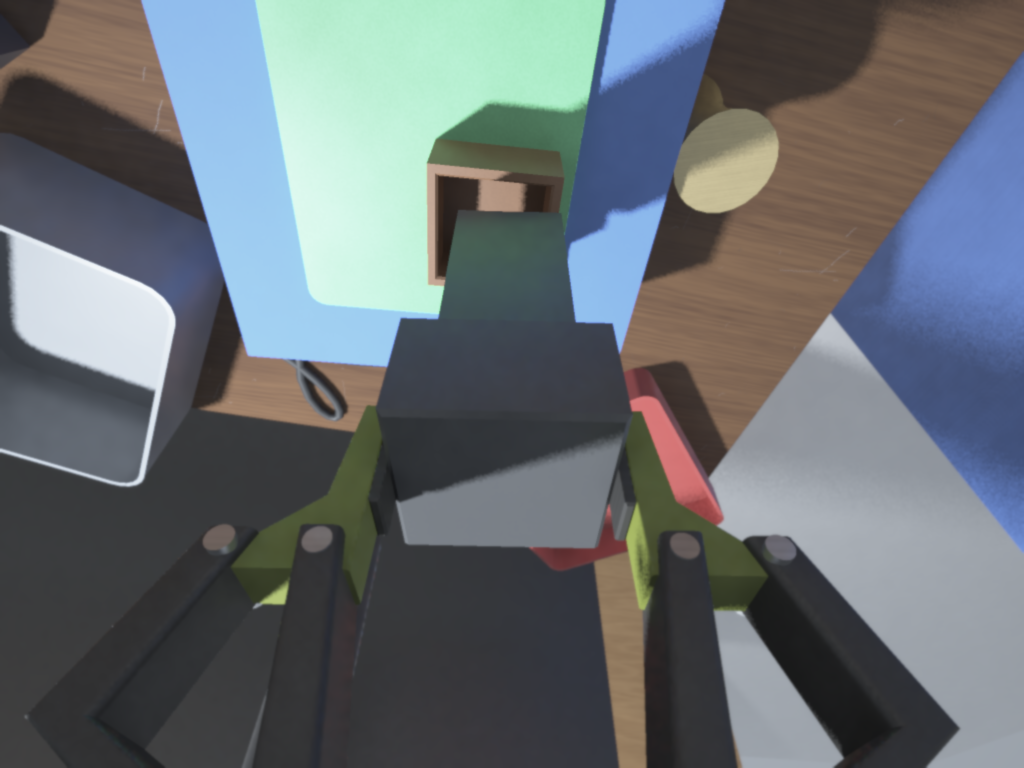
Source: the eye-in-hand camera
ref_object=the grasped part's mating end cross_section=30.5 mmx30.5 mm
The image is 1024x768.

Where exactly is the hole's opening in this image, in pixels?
(491, 235)
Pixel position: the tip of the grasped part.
(508, 257)
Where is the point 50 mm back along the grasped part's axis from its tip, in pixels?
(506, 361)
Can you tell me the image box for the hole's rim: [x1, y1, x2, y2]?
[437, 176, 551, 286]
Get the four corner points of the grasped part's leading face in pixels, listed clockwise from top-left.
(458, 210), (561, 212), (553, 299), (462, 296)
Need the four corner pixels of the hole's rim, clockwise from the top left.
(437, 176), (551, 187), (537, 286), (437, 277)
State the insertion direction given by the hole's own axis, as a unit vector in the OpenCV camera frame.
[0.01, -0.66, 0.75]
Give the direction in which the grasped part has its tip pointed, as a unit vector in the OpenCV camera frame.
[0.01, -0.69, 0.73]
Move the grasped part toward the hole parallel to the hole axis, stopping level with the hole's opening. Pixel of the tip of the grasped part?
(509, 246)
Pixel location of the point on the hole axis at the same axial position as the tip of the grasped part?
(490, 245)
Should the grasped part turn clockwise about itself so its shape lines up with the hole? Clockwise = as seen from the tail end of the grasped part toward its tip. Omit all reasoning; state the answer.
Yes
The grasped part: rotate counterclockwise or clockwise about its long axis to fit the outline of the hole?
Clockwise
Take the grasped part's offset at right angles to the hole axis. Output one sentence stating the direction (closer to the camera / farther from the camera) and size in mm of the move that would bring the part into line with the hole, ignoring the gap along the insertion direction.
Move it 3.6 mm closer to the camera.
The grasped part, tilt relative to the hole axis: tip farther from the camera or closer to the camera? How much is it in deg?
Closer, 2°
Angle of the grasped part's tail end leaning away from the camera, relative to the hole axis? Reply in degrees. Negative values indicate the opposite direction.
2
